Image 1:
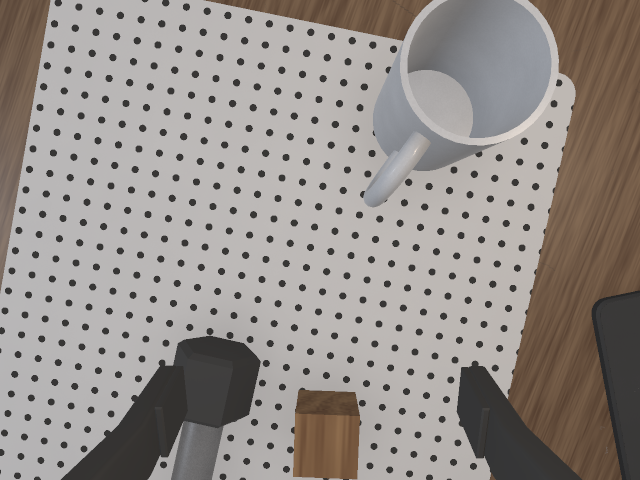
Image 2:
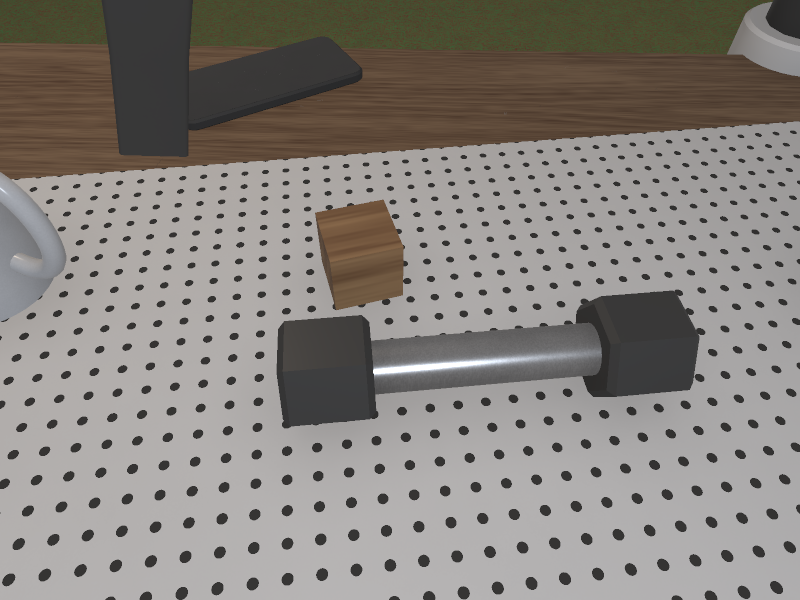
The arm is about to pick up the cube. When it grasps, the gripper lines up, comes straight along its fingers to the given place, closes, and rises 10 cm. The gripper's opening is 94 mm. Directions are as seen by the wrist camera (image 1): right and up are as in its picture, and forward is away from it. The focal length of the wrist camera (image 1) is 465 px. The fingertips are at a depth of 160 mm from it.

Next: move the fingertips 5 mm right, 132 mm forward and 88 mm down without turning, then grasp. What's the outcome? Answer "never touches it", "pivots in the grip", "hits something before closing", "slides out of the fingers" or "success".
success

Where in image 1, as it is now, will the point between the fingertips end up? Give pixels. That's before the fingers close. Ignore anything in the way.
(328, 461)

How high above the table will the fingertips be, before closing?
11 mm

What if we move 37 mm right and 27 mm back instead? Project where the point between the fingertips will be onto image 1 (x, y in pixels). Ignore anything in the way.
(452, 418)
